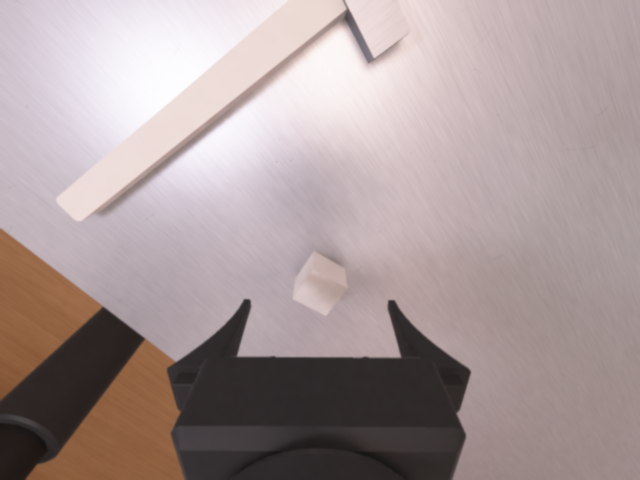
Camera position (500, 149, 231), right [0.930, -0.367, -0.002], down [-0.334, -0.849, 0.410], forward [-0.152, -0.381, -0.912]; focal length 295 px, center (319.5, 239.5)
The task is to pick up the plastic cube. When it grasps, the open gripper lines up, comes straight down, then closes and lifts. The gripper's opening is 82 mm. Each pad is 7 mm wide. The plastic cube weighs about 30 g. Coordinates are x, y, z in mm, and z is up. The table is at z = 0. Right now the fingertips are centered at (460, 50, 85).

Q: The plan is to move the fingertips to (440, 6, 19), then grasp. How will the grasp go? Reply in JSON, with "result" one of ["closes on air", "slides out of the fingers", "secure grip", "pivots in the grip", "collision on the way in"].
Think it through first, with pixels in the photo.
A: Open fingertips: (269, 302) and (363, 303)
Their height above the table: 19 mm
Way in: clear.
The fingers overlap it by 13 mm from their tips.
They meet a corner or a slope.
That's too steep for friction to hold.
Answer: {"result": "slides out of the fingers"}
